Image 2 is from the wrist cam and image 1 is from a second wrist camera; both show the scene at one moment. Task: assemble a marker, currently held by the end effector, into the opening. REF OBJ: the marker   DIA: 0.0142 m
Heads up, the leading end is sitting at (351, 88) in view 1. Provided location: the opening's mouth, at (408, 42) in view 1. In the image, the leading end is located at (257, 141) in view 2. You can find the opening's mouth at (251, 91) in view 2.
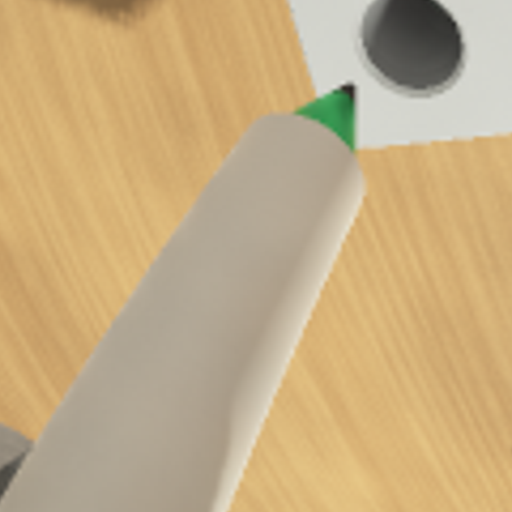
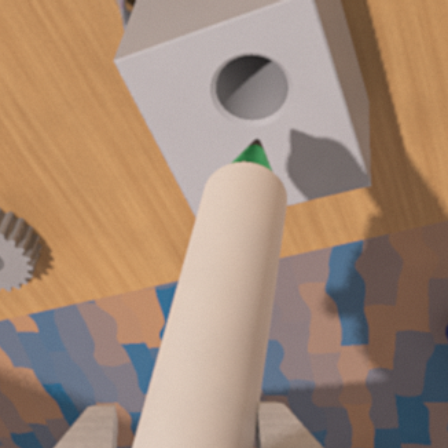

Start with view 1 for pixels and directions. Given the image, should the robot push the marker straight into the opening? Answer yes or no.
No. Swing the marker's tail end 5° up in the image, pivoting on its leading end. Move the marker 2 mm right and 1 mm down in the image. Then guide it straight in.
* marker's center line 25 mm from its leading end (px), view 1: (280, 206)
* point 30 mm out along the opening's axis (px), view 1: (334, 142)
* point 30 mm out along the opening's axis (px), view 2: (236, 185)
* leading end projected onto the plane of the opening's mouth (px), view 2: (263, 91)
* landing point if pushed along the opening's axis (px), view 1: (391, 38)
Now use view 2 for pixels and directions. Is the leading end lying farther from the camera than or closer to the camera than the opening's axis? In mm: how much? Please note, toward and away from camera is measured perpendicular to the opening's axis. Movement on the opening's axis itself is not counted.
0 mm
